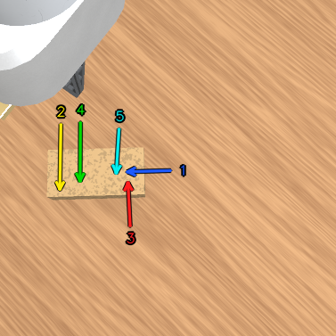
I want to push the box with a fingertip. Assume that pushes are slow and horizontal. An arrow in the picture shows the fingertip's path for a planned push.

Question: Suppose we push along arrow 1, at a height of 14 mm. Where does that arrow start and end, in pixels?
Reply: From [170, 170] to [127, 171]

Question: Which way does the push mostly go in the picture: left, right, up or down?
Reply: left

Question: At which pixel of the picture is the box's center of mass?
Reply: [97, 174]

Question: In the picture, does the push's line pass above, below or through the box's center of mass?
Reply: Through it

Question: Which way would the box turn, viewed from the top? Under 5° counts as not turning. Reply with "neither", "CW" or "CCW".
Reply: neither
